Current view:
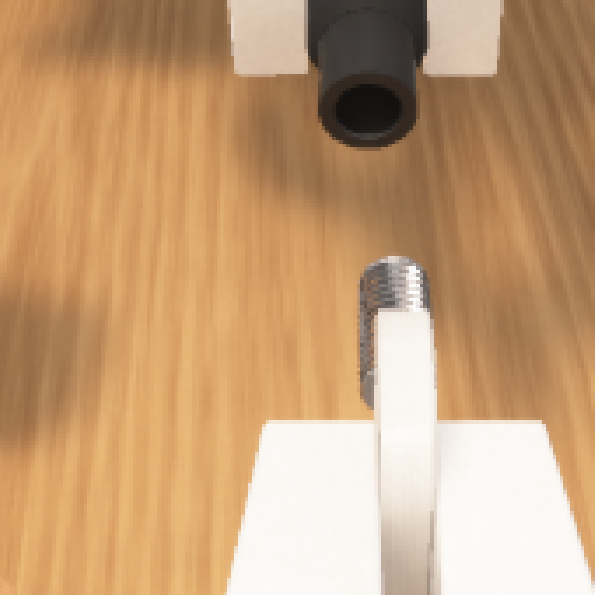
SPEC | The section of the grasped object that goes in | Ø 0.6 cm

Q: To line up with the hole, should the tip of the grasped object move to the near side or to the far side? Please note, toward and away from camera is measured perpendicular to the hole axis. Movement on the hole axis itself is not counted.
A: far side
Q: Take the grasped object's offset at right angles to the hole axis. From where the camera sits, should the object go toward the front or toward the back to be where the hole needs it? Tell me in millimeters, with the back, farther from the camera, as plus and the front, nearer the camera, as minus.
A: +2 mm
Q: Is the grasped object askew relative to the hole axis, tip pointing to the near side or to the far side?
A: far side
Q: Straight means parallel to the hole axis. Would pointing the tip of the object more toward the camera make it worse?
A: No
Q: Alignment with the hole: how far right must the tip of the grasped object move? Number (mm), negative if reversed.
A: -2
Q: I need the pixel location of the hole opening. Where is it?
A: (368, 111)
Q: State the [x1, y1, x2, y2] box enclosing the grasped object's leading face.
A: [359, 255, 429, 309]
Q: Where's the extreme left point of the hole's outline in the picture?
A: (335, 112)
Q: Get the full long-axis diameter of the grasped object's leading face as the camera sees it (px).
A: 71
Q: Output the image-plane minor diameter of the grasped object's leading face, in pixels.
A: 54
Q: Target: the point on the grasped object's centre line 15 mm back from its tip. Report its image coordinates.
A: (399, 410)
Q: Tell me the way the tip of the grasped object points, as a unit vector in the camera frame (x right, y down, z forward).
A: [-0.01, -0.69, 0.73]
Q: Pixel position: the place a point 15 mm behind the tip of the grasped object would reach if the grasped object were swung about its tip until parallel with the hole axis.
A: (398, 425)
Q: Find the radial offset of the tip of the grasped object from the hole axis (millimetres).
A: 3
